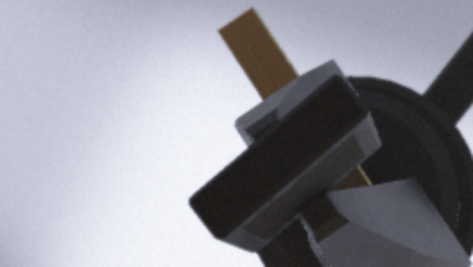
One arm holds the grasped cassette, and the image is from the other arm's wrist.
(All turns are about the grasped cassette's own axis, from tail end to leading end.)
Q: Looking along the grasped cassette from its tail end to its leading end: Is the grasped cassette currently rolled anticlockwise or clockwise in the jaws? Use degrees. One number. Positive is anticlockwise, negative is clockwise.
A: -7

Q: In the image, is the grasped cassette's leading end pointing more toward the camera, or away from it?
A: Toward
